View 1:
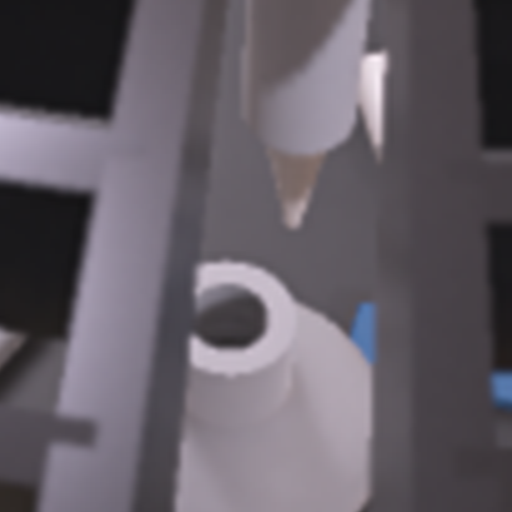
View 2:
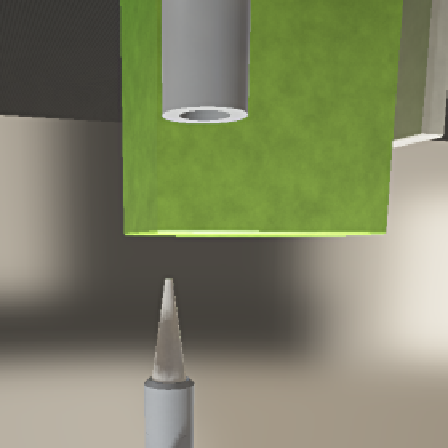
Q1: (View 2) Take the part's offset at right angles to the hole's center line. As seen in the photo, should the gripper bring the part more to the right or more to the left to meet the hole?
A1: It should bring it more to the right.
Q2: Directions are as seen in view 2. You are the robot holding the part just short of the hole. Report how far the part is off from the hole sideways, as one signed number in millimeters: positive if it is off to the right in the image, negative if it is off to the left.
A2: -6.9 mm
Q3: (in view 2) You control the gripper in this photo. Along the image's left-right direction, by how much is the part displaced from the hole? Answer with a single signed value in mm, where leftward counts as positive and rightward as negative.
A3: +6.9 mm
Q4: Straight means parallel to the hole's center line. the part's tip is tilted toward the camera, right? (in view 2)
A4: yes
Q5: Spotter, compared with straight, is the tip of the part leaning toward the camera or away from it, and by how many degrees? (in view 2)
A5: Toward the camera, 4°
